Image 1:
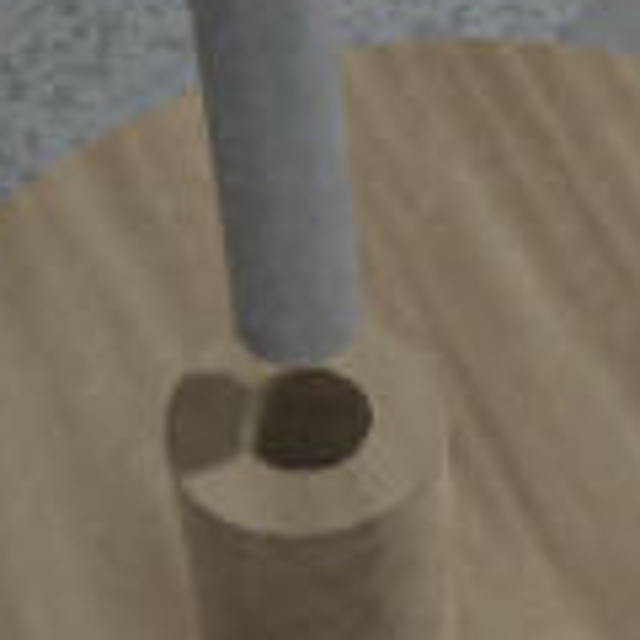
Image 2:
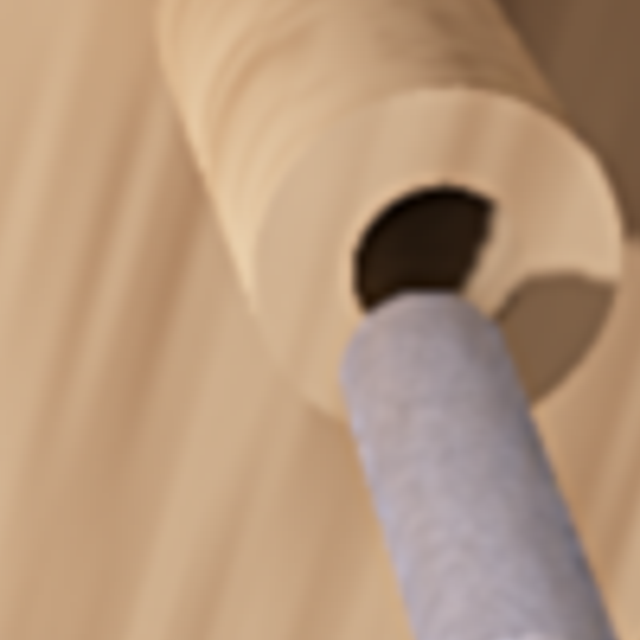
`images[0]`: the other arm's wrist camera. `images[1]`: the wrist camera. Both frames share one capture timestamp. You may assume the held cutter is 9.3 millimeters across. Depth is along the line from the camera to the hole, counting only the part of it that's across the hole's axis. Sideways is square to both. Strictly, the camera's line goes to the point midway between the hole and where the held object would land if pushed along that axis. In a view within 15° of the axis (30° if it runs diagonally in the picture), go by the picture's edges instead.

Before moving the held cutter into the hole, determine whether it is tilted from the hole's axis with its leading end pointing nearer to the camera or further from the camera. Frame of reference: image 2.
Nearer
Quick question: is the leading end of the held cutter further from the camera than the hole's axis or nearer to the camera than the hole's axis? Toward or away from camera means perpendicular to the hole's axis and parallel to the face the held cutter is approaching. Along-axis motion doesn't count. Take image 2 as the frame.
Further
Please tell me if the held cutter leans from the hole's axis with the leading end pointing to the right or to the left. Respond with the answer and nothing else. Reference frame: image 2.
Right
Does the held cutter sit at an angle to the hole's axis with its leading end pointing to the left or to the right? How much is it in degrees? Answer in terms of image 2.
Right, 2.7°
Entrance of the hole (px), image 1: (306, 419)
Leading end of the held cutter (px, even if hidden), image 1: (299, 328)
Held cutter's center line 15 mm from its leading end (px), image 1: (282, 183)
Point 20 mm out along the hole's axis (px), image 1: (286, 244)
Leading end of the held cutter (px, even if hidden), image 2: (422, 363)
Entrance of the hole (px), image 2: (438, 267)
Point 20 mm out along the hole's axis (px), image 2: (508, 410)
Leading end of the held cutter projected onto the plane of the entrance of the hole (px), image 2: (401, 318)
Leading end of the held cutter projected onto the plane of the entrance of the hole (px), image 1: (304, 382)
